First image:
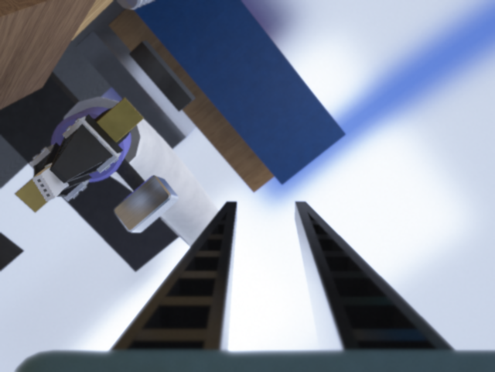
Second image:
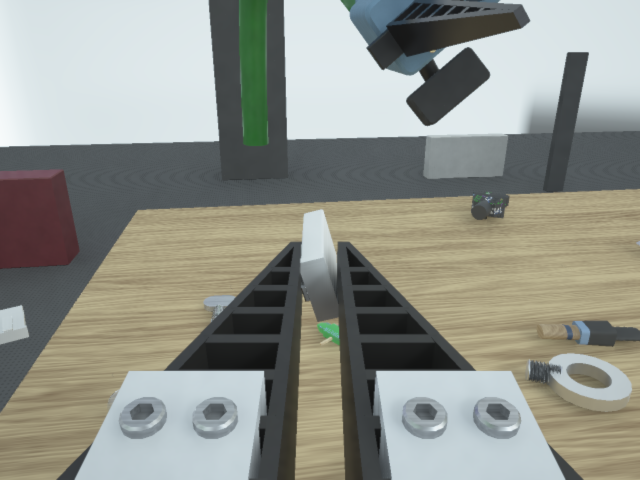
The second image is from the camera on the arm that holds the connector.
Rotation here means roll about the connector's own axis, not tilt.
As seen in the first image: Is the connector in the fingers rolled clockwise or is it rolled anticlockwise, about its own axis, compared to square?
Clockwise
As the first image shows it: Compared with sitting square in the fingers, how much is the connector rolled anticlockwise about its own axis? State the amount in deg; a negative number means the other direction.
-15
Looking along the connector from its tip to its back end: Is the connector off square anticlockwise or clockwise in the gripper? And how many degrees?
Clockwise, 15°
